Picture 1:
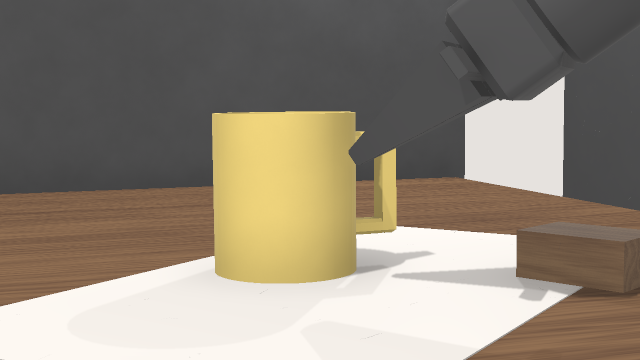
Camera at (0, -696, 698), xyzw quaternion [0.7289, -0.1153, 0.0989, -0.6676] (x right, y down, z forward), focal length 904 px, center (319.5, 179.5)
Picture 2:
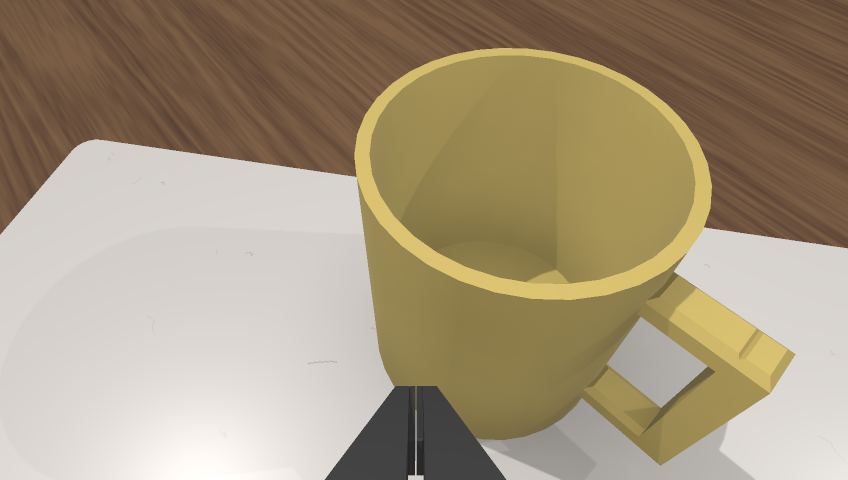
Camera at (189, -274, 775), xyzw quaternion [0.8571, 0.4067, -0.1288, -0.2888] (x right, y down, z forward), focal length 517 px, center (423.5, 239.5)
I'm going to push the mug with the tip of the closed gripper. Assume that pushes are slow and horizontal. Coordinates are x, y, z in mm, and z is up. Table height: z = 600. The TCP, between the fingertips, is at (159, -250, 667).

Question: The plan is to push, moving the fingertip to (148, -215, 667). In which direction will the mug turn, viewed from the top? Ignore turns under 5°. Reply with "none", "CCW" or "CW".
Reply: none

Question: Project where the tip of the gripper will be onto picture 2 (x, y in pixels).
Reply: (495, 279)

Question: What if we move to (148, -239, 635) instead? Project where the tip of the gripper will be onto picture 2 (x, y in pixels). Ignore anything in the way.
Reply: (420, 389)
